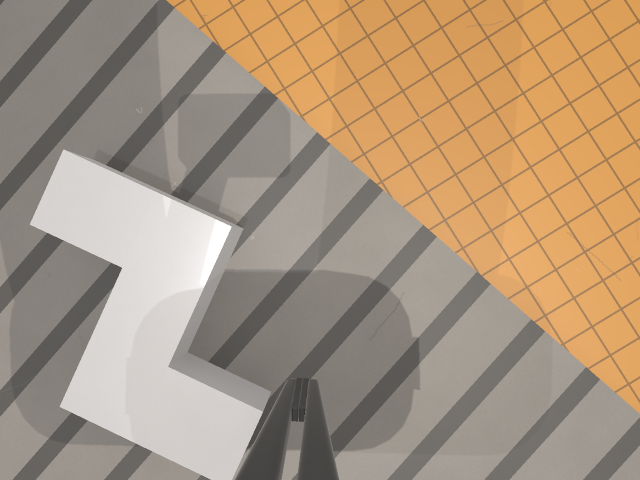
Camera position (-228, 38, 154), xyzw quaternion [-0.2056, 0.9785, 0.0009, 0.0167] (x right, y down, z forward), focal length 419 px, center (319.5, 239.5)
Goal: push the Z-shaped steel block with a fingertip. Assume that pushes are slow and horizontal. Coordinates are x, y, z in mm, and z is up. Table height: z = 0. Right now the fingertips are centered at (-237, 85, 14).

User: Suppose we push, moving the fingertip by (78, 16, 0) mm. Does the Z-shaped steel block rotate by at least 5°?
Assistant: Yes.

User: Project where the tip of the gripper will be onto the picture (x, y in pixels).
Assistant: (75, 331)

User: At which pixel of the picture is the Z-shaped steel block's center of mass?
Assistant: (156, 312)

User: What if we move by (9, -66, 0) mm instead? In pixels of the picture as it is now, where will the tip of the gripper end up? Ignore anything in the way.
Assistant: (358, 193)

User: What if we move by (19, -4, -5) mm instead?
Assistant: (258, 346)

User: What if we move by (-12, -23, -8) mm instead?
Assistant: (361, 329)
